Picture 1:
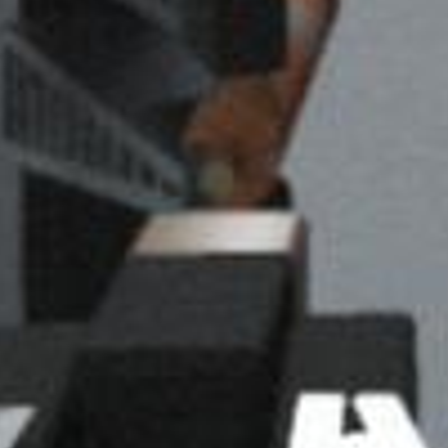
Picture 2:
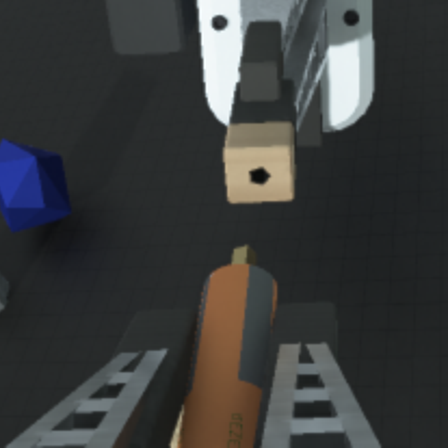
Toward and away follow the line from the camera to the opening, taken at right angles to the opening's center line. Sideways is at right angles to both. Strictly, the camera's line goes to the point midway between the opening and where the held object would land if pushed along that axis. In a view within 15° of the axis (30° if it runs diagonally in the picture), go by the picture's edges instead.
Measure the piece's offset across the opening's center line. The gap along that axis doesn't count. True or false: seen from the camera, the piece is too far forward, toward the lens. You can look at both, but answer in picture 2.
True

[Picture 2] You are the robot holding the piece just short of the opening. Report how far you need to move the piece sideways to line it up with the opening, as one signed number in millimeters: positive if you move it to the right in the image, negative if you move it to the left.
+1.0 mm

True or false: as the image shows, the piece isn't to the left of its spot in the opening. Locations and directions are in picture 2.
False
